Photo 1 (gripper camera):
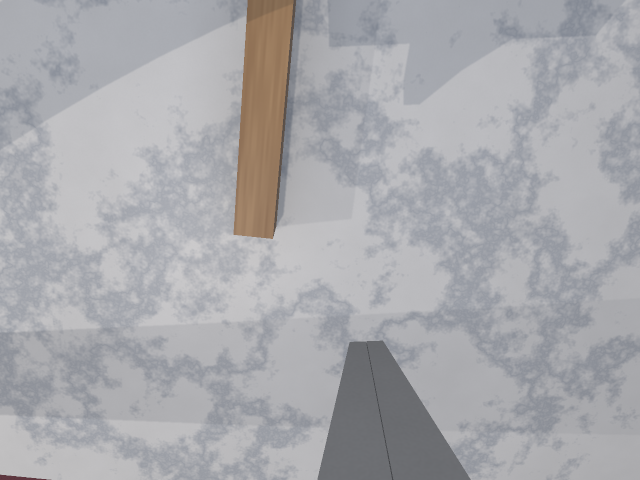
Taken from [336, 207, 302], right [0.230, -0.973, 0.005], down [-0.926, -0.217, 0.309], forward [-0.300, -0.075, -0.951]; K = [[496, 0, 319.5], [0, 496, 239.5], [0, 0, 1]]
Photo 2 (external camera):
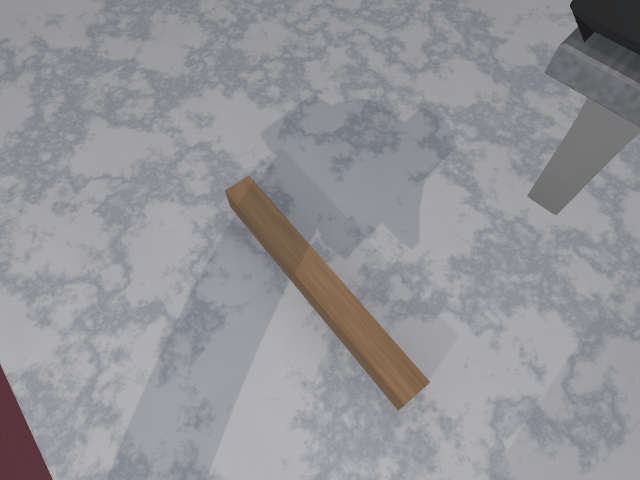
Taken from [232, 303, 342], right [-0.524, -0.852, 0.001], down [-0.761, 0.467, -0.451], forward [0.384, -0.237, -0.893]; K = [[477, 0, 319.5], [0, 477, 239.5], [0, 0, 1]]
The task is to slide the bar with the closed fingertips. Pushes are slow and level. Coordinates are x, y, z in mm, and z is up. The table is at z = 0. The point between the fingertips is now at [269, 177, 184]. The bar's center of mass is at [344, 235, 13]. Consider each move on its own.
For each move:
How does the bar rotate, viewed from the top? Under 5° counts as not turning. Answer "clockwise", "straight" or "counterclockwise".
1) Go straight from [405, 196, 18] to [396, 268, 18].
counterclockwise
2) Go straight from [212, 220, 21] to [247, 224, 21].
straight
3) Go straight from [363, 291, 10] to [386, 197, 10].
clockwise
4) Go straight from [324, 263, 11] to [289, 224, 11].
counterclockwise
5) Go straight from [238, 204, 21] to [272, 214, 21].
straight
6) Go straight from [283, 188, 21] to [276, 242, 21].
clockwise
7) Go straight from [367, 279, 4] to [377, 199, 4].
clockwise
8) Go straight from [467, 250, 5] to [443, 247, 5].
straight
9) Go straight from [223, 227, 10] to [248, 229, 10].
straight
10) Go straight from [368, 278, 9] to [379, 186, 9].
clockwise
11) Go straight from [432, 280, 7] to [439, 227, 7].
clockwise
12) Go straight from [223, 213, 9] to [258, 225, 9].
straight
